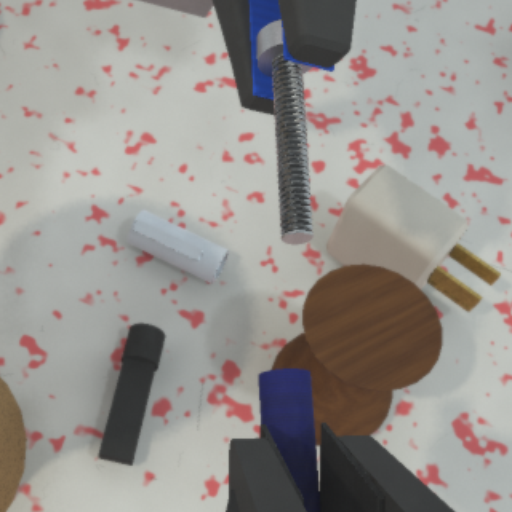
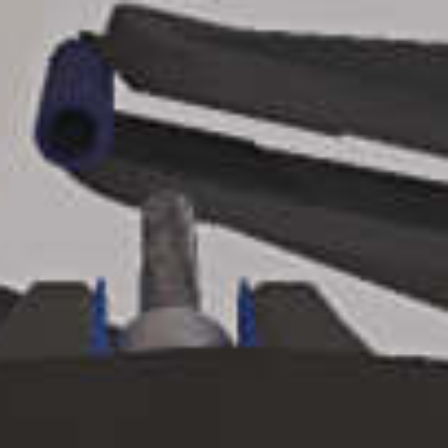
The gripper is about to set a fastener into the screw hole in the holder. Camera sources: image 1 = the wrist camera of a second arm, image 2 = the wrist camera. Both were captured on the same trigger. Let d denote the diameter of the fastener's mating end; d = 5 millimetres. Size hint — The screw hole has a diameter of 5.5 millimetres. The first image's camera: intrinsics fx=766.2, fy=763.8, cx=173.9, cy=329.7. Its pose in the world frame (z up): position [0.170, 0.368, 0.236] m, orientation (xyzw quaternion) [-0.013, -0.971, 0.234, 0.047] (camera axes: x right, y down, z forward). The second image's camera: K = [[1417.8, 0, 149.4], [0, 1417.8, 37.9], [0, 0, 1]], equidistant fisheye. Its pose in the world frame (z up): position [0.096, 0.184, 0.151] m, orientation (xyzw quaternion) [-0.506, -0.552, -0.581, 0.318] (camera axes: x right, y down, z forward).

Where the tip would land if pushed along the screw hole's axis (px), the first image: (306, 360)
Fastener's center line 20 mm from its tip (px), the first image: (290, 121)
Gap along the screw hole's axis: 18.8 mm
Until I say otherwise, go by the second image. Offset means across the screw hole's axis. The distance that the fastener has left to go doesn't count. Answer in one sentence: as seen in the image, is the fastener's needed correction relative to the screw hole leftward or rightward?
Its needed correction is leftward.
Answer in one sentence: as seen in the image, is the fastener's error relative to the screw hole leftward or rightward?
Its error is rightward.
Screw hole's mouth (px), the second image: (72, 133)
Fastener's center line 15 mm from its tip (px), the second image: (169, 280)
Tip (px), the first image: (297, 238)
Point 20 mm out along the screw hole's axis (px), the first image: (276, 254)
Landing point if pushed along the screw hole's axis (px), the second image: (163, 149)
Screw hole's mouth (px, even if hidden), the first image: (284, 374)
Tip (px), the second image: (167, 216)
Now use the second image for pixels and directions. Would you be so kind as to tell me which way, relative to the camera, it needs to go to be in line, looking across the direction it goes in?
Toward the camera
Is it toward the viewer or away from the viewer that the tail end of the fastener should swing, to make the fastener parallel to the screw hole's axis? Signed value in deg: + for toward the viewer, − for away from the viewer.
-1
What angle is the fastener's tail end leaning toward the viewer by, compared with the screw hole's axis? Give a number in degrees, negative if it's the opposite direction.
1
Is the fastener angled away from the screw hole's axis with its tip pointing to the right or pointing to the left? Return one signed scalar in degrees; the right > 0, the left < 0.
1
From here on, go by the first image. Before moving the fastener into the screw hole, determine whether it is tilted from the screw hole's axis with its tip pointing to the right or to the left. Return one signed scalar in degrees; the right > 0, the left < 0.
-1
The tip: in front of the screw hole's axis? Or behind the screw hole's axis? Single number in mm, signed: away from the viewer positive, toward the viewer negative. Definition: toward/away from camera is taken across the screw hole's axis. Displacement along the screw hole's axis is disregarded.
-8.9
